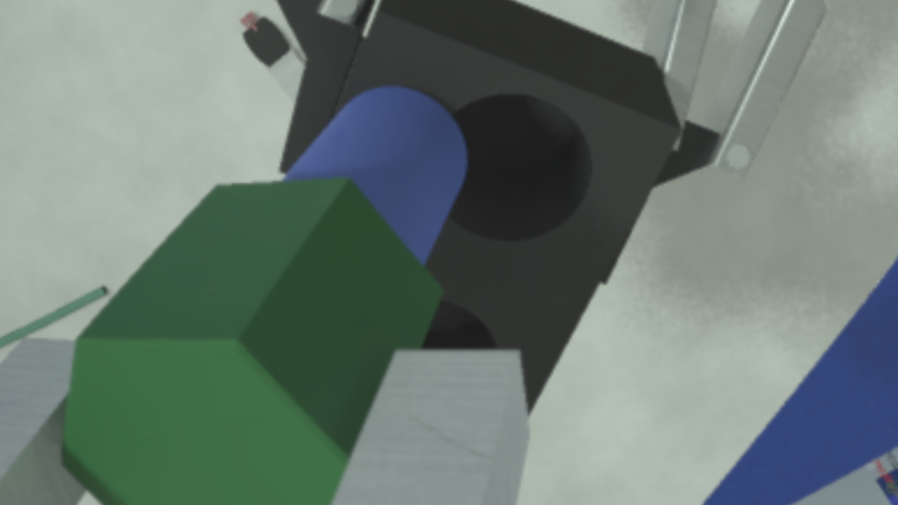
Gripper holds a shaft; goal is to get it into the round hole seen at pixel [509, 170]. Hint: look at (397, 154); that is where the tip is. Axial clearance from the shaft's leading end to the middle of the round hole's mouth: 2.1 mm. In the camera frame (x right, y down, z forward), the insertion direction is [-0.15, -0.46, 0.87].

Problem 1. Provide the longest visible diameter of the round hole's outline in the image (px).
165 px

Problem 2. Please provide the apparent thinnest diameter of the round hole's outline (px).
146 px

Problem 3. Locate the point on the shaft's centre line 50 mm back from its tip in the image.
(284, 332)

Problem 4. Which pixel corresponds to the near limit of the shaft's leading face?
(402, 87)

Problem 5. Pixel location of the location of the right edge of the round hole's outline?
(591, 177)

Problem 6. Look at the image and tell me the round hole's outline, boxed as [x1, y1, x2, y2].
[427, 93, 591, 240]

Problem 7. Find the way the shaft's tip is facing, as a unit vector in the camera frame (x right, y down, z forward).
[0.01, -0.40, 0.92]

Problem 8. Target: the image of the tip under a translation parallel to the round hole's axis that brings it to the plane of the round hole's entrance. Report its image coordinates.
(398, 148)

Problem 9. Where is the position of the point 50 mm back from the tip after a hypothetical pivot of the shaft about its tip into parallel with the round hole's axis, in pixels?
(360, 360)

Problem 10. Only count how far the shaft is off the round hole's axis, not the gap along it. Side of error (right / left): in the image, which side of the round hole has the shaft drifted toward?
Left

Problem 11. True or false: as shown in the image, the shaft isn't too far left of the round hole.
False

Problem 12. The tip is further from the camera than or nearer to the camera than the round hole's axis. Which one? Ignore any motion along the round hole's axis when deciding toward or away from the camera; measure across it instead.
nearer

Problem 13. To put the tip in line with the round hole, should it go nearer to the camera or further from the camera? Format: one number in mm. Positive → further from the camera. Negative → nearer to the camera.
2.1

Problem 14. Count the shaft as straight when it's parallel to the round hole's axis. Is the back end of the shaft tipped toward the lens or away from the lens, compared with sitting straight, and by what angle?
Toward the lens, 3°

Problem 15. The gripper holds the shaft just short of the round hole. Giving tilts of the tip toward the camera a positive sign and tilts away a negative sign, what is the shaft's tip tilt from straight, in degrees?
-3°

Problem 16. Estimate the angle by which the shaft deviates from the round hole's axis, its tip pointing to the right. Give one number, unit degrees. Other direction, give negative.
10

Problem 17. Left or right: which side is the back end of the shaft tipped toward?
Left

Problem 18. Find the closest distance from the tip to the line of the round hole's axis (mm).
17.6 mm

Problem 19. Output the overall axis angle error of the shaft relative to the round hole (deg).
10°
